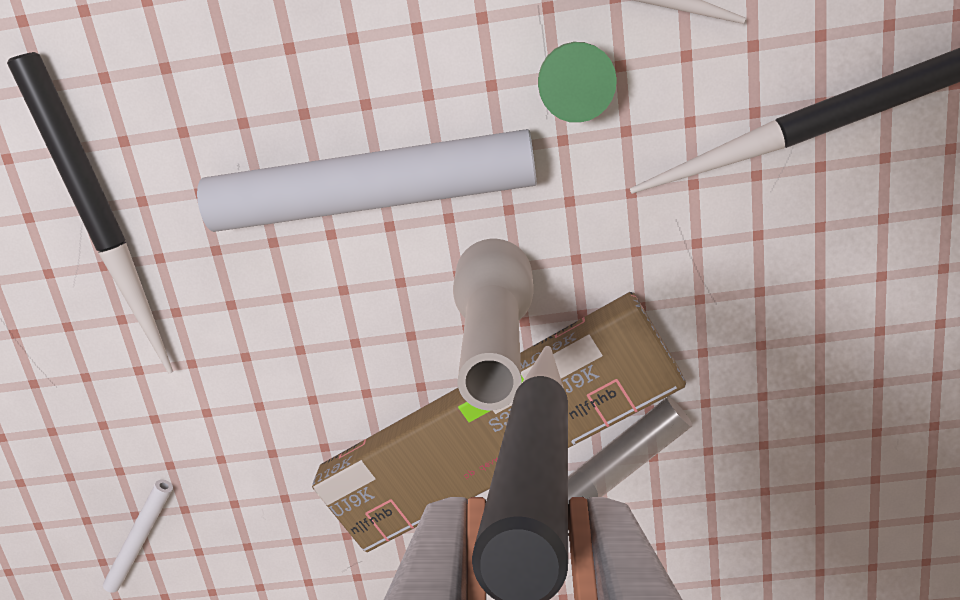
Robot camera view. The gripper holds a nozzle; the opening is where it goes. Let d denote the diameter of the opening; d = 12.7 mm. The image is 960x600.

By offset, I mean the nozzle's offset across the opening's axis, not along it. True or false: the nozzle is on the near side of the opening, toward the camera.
True

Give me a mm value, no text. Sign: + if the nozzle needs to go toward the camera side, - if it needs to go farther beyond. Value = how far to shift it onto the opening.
-8.9

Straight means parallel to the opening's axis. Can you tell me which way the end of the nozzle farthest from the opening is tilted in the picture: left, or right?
Left

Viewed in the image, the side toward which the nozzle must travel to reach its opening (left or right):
Left

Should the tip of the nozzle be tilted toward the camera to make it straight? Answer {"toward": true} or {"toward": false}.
{"toward": true}

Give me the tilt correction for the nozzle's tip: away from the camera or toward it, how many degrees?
Toward the camera, 13°

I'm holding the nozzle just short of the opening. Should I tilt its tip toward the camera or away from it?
Toward the camera.
